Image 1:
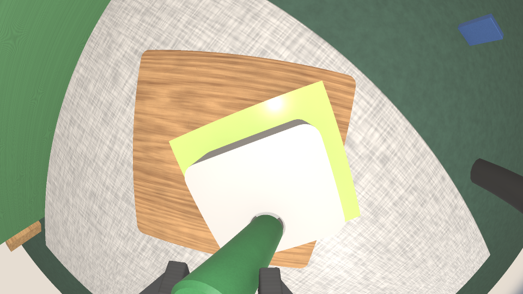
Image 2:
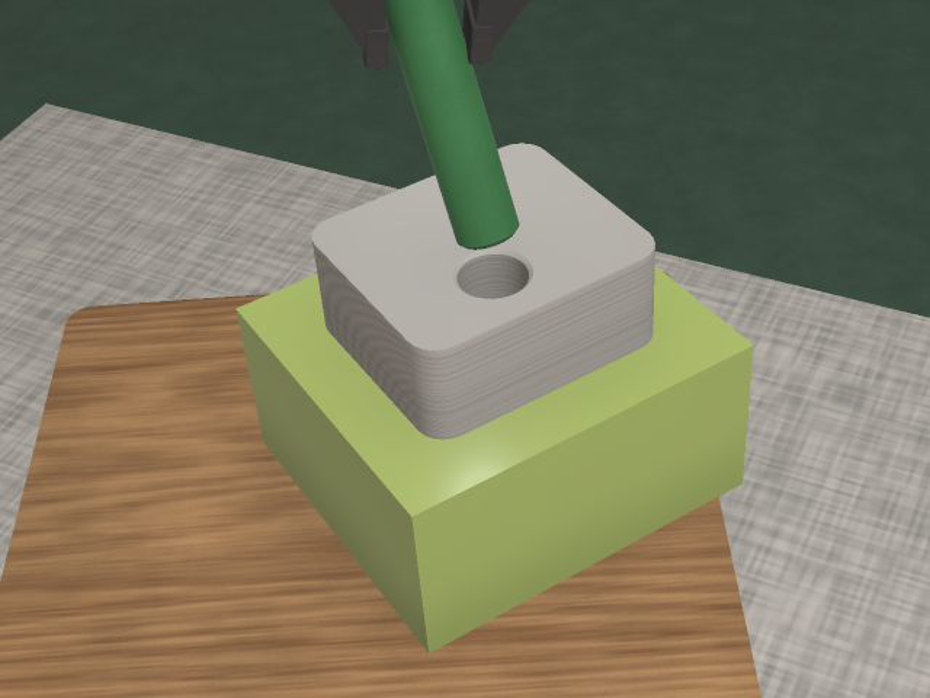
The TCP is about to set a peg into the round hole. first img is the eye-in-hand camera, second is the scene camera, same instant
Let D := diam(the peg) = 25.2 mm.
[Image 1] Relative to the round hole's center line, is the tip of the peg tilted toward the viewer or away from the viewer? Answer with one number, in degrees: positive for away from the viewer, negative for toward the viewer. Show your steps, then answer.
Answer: Tip at [266, 229]
50 mm back along its center line: [247, 255]
If it were straight, that would be at [263, 277]
The difference has a component of 16.9 px toward the viewer
At about 1.24 px/mm, that's 16.9 / 1.24 = 13.6 mm
Its back end leans asin(13.6 / 50) = 16° that way, so its tip points away from the viewer
Answer: 16
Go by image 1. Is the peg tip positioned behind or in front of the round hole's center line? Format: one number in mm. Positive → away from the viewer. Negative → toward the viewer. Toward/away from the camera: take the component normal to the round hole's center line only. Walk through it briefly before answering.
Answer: Image 1: tip at [266, 229], round hole at [266, 228]
Image 2: tip at [489, 236], round hole at [492, 273]
Let g be the gap along the axis, d the offset away from image 1's camera, and s the offset to the right in image 1
s ≈ 0.3 mm
In image 1 it looks 1.4 mm out along the axis: 0.55 g + 0.83 d = 1.4
In image 2 it looks 14.0 mm out along the axis: 0.78 g - 0.62 d + 0.07 s = 14.0
Solving: g = 12.6 mm, d = -6.7 mm
Answer: -6.7
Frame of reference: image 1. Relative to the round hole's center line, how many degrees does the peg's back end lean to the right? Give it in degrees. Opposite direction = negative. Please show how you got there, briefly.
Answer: Tip at [266, 229]
50 mm back along its center line: [247, 255]
If it were straight, that would be at [263, 277]
The difference has a component of 16.9 px to the left
At about 1.83 px/mm, that's 16.9 / 1.83 = 9.2 mm
Its back end leans asin(9.2 / 50) = 11° that way, so its tip points to the right
Answer: -11
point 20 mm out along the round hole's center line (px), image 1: [265, 242]
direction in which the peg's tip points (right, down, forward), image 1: [0.23, 0.09, 0.97]
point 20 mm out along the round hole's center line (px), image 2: [490, 231]
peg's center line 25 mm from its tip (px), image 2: [471, 178]
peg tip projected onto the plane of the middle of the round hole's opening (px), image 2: [490, 262]
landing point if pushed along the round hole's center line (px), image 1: [267, 221]
